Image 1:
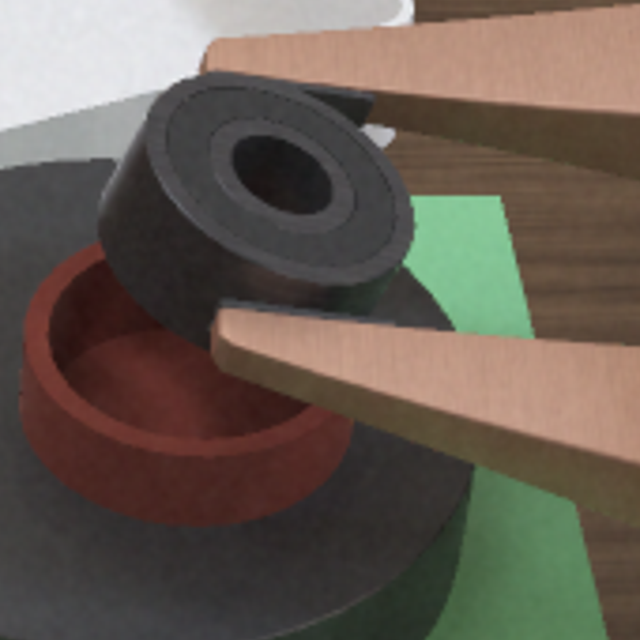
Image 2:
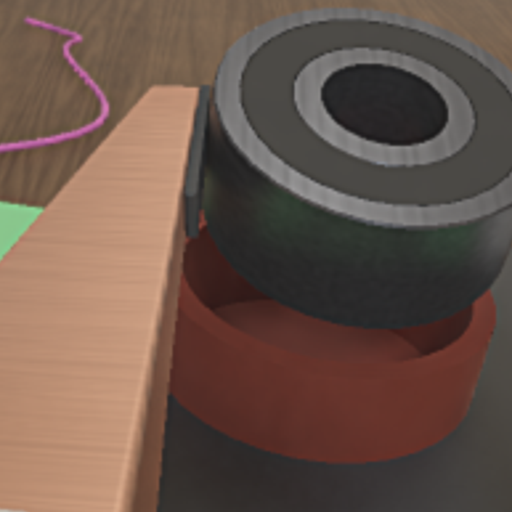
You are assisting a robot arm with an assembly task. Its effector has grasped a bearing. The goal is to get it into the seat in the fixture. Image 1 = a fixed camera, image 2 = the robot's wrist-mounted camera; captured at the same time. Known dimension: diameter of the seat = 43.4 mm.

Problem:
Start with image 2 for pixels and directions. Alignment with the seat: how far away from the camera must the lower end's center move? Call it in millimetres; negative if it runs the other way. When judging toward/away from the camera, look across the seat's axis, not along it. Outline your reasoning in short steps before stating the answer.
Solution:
Image 2: lower end at [358, 204], seat at [329, 276]
Image 1: lower end at [232, 260], seat at [194, 337]
Let g be the gap along the axis, d the offset away from image 2's camera, and s the offset to the right in image 2
s ≈ 1.8 mm
In image 2 it looks 10.3 mm out along the axis: 0.87 g + 0.49 d = 10.3
In image 1 it looks 4.3 mm across the axis (right is positive): -1.0 d + 0.04 s = 4.3
Solving: g = 14.2 mm, d = -4.2 mm
Answer: +4.2

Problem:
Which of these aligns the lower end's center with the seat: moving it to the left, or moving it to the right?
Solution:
left

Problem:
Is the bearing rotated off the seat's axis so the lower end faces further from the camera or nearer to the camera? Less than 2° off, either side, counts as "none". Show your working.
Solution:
If it were straight, the bearing would be seen about 65° from end-on
It's seen about 47° from end-on
Its tail end leans 65 - 47 = 18° nearer to the camera, so its lower end points further from the camera
Answer: further
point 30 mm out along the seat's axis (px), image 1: [211, 182]
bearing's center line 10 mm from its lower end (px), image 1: [259, 213]
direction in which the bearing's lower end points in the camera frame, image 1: [-0.44, 0.73, 0.52]
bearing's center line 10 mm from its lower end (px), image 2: [372, 150]
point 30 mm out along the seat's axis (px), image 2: [370, 84]
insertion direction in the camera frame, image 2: [-0.19, 0.93, 0.31]
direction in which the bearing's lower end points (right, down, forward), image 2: [-0.17, 0.78, 0.60]
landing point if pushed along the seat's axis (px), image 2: [338, 293]
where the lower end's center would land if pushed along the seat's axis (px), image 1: [223, 332]
